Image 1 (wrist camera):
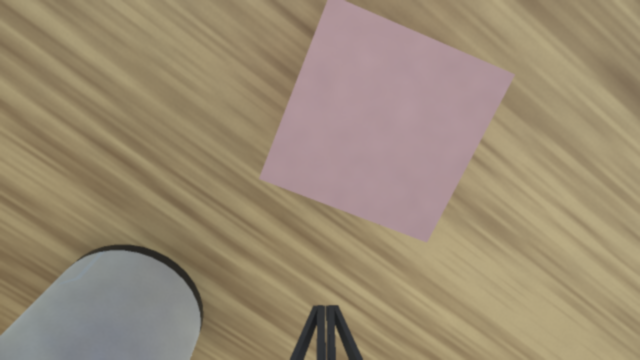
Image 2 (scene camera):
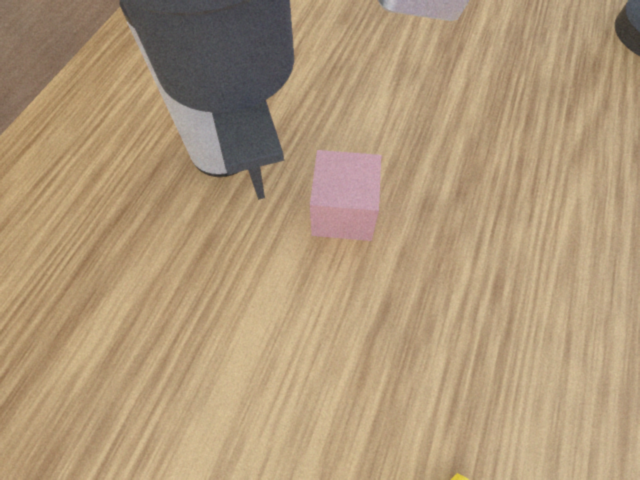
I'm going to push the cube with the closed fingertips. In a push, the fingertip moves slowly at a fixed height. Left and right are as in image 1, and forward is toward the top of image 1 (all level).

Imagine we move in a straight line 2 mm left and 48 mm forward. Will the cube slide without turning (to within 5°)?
No

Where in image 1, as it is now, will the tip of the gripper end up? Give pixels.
[320, 153]

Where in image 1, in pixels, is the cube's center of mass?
[373, 110]

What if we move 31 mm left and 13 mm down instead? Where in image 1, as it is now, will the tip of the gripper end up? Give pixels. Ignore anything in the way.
[228, 288]

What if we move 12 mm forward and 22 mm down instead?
[325, 244]

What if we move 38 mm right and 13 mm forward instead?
[457, 274]

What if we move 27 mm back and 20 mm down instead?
[325, 346]
